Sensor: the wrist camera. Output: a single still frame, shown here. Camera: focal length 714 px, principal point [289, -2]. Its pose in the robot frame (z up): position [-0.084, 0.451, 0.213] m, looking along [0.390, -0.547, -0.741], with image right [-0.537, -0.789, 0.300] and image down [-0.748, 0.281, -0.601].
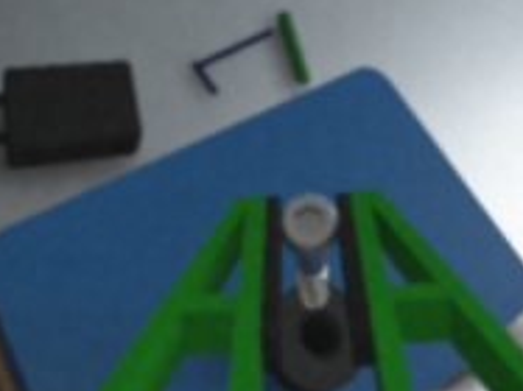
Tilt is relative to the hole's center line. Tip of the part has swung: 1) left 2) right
2

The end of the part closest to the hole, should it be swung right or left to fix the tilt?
It should be swung left.

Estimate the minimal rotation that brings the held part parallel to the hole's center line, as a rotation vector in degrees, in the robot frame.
[17, -11, 0]

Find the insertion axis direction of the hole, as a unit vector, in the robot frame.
[0.00, 0.00, -1.00]

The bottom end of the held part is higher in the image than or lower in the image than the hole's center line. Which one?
higher

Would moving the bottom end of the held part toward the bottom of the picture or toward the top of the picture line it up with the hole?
down

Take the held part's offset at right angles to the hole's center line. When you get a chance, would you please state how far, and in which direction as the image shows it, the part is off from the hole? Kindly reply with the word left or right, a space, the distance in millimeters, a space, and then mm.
left 3 mm

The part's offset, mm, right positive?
-3 mm

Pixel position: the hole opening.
[319, 334]

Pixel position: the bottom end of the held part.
[313, 294]

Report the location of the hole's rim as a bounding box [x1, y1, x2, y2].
[302, 315, 336, 353]

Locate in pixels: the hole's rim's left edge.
[302, 332]

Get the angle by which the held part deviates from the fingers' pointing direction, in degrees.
54 degrees

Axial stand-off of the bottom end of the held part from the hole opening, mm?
6 mm

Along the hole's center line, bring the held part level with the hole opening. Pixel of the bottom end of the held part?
[303, 303]

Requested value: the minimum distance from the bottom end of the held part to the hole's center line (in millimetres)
6 mm
